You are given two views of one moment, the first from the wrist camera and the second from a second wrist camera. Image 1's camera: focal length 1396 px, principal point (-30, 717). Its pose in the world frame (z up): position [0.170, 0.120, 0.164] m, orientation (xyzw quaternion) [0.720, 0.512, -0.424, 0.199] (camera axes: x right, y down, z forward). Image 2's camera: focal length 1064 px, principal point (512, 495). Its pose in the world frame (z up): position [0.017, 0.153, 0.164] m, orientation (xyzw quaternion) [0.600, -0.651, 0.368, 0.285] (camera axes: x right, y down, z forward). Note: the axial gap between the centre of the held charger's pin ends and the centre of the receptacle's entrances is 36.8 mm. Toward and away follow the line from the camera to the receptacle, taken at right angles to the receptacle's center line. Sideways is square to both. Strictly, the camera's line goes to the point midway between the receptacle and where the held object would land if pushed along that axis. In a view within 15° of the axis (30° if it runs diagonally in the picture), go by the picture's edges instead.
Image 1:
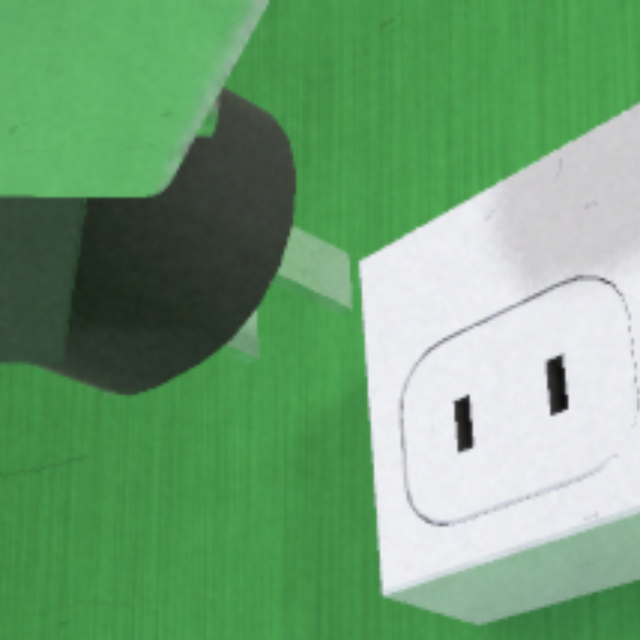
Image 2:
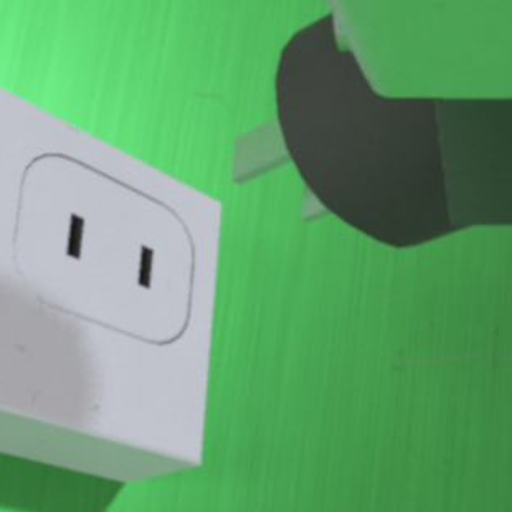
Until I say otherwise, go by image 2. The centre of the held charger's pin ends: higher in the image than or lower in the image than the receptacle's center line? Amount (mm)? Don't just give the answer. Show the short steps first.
Tip at (271, 182), receptacle at (111, 252)
Gap along the axis ≈ 36.8 mm
Pushed straight in, it lands at (113, 252)
Its miss has a component of 1.4 px down in the image
Scale that way ≈ 6.7 px/mm
Offset = 1.4 / 6.7 = 0.2 mm
Answer: 0.2 mm lower

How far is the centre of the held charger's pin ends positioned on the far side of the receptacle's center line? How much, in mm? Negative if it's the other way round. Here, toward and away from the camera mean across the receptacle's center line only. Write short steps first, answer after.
Image 2: tip at (271, 182), receptacle at (111, 252)
Image 1: tip at (299, 311), receptacle at (508, 405)
Let g be the gap along the axis, d the offset away from image 2's camera, and s the offset downward in image 2
s ≈ 0.2 mm
In image 2 it looks 23.7 mm out along the axis: 0.64 g + 0.77 d = 23.7
In image 1 it looks 0.2 mm across the axis (down is positive): 0.99 d - 0.12 s = 0.2
Solving: g = 36.8 mm, d = 0.2 mm
Answer: 0.2
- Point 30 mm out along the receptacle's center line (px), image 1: (344, 330)
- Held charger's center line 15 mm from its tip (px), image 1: (198, 265)
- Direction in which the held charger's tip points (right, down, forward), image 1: [0.81, 0.15, 0.57]
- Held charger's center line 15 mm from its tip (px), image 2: (348, 148)
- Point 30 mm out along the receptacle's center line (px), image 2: (237, 196)
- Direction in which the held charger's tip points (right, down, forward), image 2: [-0.81, 0.14, 0.57]
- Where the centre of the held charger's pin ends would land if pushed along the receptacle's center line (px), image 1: (506, 406)
